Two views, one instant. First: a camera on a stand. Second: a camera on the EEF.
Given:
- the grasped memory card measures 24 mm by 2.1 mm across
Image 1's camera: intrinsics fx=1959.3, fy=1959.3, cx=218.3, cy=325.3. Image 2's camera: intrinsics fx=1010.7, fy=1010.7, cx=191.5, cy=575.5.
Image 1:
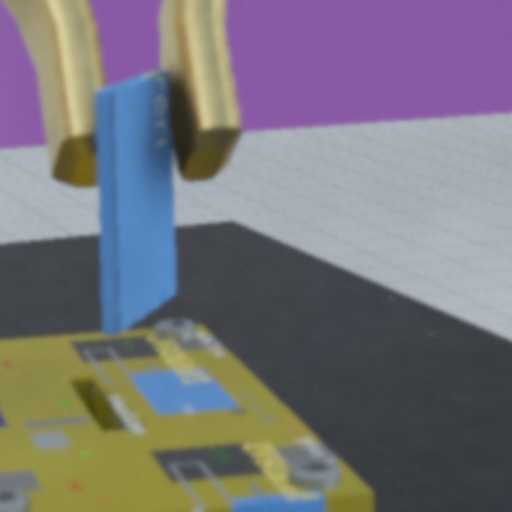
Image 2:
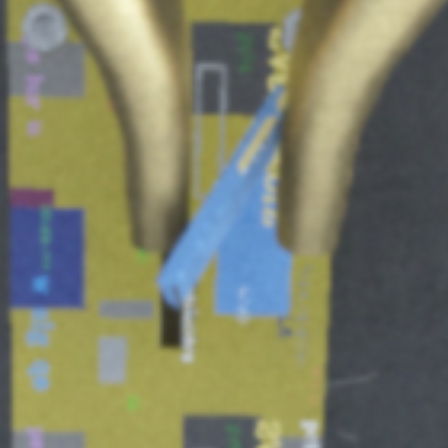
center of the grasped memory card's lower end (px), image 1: [140, 314]
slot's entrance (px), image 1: [98, 402]
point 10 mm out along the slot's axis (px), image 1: [96, 330]
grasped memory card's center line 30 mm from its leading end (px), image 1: [135, 94]
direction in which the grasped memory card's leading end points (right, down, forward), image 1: [0.01, 0.97, 0.25]
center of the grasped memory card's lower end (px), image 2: [219, 230]
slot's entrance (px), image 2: [173, 260]
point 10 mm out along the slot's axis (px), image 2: [171, 251]
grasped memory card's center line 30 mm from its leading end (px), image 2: [224, 191]
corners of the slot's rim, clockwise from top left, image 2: [162, 170], [187, 170], [183, 347], [159, 346]
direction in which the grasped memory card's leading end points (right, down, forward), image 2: [0.01, -0.19, 0.98]
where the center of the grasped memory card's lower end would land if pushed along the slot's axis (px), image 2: [218, 240]
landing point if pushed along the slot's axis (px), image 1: [142, 392]

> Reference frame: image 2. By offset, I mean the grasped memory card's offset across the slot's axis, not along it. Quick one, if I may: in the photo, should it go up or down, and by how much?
Down, 2.8 mm

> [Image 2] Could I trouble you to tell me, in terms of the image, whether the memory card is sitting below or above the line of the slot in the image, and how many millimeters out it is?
Above, 2.8 mm

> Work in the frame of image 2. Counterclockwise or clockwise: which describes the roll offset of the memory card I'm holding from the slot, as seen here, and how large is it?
Clockwise, 32°.

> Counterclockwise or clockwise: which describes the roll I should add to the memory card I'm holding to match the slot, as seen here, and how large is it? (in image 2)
Counterclockwise, 32°.

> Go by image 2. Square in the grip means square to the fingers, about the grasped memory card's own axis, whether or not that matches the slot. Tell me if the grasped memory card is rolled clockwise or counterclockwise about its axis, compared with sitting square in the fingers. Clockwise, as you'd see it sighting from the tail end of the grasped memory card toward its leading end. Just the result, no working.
clockwise

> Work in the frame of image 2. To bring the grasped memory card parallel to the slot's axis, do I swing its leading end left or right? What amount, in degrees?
0°

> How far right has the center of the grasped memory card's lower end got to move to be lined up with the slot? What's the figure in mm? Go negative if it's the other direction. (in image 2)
-6.8

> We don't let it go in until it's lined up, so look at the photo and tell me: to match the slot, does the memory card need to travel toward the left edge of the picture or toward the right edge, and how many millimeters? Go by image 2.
Toward the left edge, 6.8 mm
